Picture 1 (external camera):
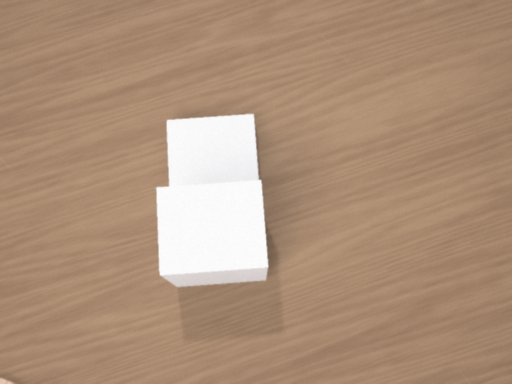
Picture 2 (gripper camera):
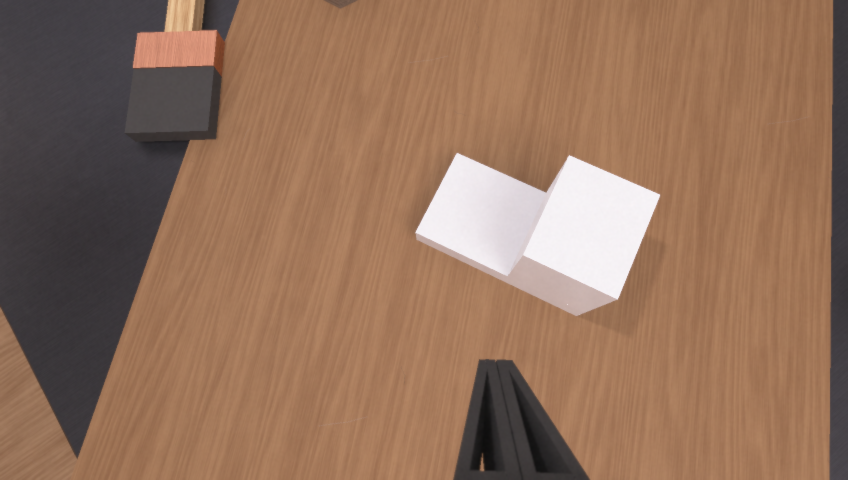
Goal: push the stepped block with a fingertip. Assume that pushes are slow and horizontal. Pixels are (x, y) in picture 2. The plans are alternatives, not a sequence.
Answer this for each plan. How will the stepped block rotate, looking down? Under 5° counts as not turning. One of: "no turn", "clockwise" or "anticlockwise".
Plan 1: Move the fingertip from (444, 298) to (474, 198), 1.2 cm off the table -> clockwise
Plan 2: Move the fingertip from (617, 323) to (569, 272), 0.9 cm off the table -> no turn
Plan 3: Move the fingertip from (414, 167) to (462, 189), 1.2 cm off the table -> no turn
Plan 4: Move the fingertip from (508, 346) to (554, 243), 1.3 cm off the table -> anticlockwise
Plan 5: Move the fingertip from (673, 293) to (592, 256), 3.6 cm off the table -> no turn
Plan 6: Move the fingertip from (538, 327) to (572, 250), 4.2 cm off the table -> anticlockwise
